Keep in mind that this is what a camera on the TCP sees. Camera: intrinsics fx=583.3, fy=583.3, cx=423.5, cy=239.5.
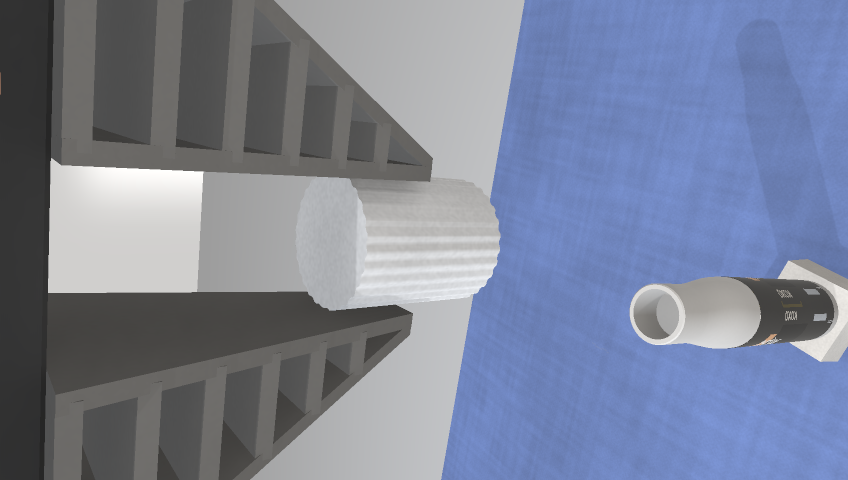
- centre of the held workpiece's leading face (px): (456, 238)
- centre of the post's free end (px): (655, 314)
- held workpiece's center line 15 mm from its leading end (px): (391, 239)
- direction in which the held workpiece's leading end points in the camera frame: [0.77, -0.01, 0.64]
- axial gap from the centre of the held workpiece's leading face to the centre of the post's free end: 74.0 mm
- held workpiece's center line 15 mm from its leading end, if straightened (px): (388, 233)
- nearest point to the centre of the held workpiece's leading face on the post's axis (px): (434, 320)
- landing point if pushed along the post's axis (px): (676, 255)
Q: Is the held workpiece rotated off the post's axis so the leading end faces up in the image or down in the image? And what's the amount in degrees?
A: 4° up
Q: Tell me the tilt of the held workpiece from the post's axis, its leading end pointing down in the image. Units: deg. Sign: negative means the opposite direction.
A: -4
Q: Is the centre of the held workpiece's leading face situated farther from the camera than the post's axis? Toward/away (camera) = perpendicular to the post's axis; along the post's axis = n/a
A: no
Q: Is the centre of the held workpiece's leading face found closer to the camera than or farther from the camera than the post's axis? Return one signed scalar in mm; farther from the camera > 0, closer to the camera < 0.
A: -6.2
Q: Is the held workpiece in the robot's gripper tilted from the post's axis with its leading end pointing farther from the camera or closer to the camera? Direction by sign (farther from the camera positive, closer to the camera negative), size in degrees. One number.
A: 3
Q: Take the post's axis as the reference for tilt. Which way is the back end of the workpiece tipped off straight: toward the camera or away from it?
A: The back end is tipped toward the camera.
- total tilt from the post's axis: 5°
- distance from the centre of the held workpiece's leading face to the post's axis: 16.6 mm
